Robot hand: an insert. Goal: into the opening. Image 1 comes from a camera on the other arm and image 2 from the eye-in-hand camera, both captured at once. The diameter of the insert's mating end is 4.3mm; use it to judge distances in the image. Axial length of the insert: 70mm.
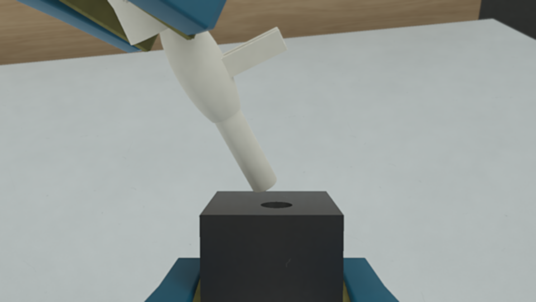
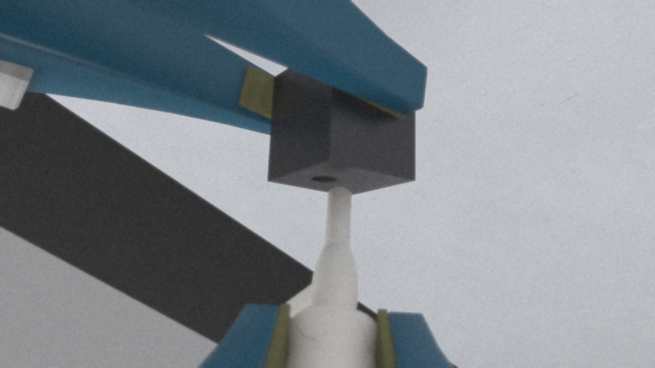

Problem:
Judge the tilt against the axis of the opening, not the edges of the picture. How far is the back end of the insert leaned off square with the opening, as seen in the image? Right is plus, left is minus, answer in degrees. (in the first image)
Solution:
-25°

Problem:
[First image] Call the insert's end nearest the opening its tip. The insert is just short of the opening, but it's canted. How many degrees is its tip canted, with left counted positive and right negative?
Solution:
-25°

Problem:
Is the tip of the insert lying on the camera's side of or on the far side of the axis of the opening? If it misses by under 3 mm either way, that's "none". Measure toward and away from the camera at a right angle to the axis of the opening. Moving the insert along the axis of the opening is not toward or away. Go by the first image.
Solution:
none

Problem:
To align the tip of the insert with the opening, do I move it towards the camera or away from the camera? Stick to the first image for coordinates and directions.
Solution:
towards

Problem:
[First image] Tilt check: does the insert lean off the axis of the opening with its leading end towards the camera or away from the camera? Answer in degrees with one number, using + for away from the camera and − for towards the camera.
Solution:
22
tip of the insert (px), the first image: [265, 184]
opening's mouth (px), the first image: [276, 204]
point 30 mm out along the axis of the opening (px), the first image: [276, 1]
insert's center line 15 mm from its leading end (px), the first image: [219, 102]
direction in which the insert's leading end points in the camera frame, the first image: [0.43, 0.81, 0.40]
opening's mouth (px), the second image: [324, 179]
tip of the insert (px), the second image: [339, 194]
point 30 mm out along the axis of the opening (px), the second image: [317, 351]
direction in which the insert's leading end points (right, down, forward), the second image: [0.05, -0.70, 0.71]
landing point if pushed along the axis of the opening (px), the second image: [340, 179]
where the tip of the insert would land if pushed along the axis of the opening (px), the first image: [265, 201]
